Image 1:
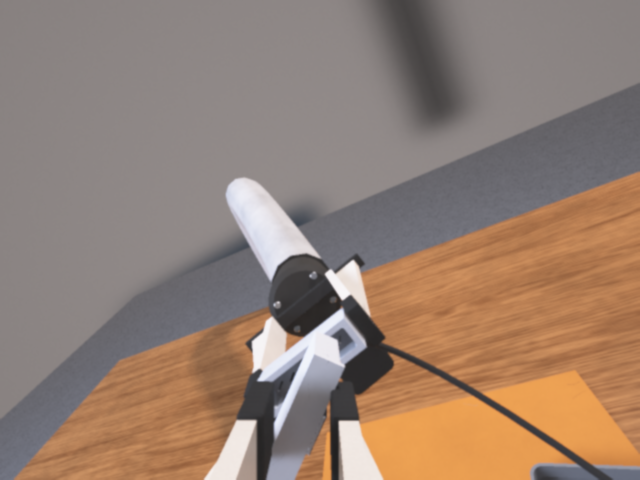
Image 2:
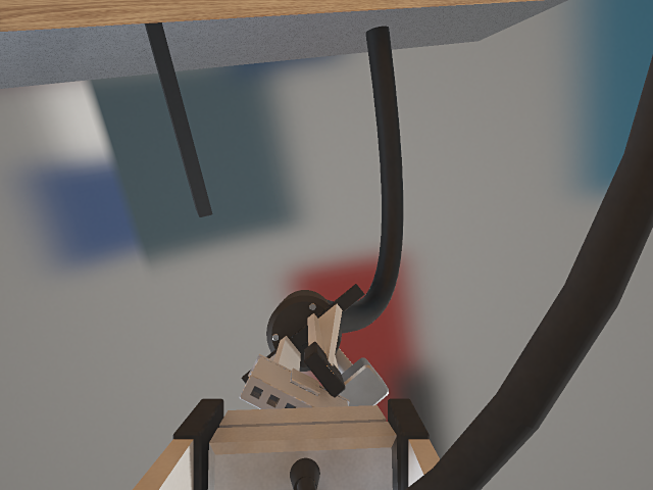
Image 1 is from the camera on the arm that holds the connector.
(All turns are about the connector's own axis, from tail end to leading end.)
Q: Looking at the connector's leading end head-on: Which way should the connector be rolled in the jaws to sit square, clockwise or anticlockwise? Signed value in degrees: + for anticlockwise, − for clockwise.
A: -24
